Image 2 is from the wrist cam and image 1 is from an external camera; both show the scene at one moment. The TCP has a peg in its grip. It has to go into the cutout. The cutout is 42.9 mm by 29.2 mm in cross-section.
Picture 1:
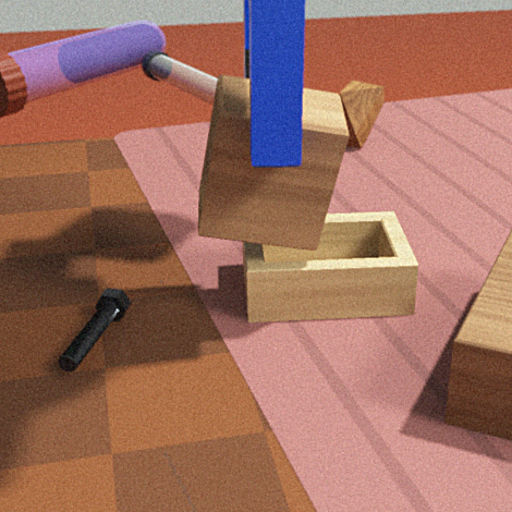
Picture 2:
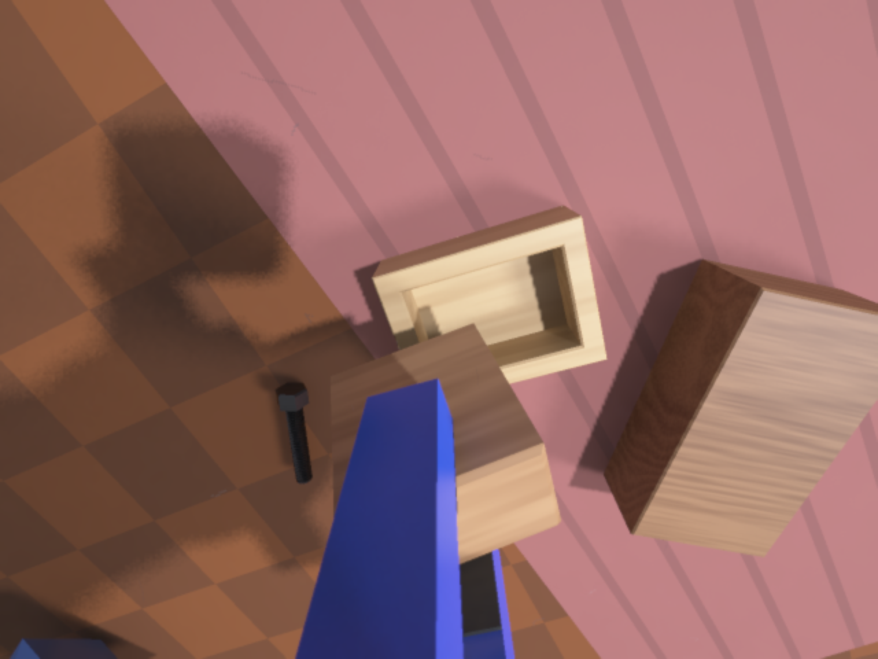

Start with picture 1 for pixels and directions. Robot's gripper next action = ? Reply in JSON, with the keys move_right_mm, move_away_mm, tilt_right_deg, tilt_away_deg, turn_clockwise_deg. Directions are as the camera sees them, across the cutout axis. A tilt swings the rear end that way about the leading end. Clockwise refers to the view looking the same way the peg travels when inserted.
{"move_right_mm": 23.0, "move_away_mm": 8.9, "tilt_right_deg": -12, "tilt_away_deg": 10, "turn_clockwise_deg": 0}
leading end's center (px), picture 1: [255, 223]
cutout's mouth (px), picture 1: [325, 239]
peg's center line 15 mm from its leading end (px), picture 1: [264, 184]
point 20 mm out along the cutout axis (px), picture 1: [326, 183]
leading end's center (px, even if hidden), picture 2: [416, 381]
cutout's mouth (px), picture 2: [493, 320]
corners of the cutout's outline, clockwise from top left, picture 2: [401, 293], [562, 246], [581, 346], [434, 384]
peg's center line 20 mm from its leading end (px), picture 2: [431, 435]
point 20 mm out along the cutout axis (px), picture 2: [502, 353]
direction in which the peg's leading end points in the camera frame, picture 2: [-0.22, -0.50, 0.84]
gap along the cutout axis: 9.9 mm
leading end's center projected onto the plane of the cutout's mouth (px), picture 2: [418, 364]
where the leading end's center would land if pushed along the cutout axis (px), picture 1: [256, 251]
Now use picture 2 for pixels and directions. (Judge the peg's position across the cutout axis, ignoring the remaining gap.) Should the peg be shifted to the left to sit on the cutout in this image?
No
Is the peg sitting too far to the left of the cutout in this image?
Yes
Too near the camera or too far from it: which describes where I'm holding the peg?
Too far from it.
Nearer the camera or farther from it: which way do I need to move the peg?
Nearer the camera.
